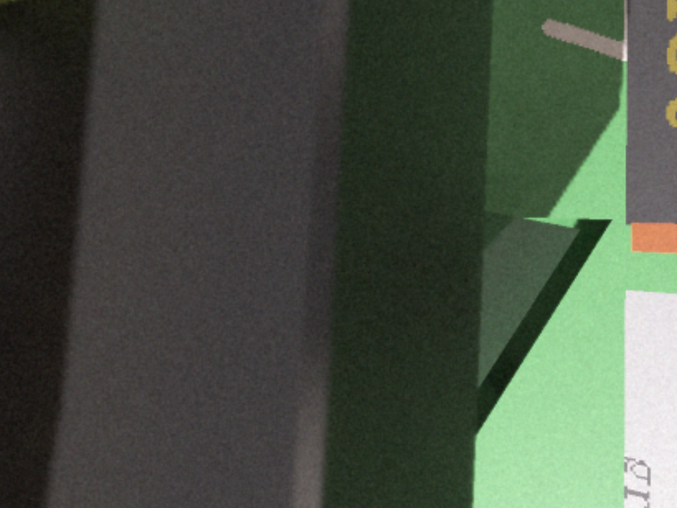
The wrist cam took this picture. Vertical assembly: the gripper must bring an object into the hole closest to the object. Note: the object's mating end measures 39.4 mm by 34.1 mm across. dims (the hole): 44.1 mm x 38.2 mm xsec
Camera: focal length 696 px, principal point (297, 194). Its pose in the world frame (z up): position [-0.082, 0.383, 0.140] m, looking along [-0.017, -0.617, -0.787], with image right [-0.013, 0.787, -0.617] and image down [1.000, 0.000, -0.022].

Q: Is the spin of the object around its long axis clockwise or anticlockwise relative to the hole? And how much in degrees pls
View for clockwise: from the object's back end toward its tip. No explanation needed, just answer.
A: 0°
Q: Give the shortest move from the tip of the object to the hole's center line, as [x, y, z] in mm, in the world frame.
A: [0.1, -1.8, 0.0]
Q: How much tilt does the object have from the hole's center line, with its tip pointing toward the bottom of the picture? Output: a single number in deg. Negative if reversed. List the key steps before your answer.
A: Tip at (444, 299)
50 mm back along its center line: (212, 311)
If it were straight, that would be at (209, 350)
The difference has a component of 37.1 px toward the top of the picture
At about 10.54 px/mm, that's 37.1 / 10.54 = 3.5 mm
Its back end leans asin(3.5 / 50) = 4° that way, so its tip points toward the bottom of the picture
=> 4
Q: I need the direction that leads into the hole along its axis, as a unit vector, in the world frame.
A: [0.00, 0.00, -1.00]
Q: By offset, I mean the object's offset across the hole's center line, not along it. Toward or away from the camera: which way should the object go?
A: Away from the camera
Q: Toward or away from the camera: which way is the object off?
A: Toward the camera
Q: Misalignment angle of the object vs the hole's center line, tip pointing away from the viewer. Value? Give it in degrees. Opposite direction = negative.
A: 1
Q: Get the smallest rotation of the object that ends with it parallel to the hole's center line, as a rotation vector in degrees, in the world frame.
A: [0, 4, 0]
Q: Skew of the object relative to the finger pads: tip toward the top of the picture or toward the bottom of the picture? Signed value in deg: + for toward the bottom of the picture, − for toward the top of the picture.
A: 6
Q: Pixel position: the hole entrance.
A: (475, 290)
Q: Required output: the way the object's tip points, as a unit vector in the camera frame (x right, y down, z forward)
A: [0.61, 0.10, 0.79]
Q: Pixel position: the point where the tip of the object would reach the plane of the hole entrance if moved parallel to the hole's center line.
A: (485, 290)
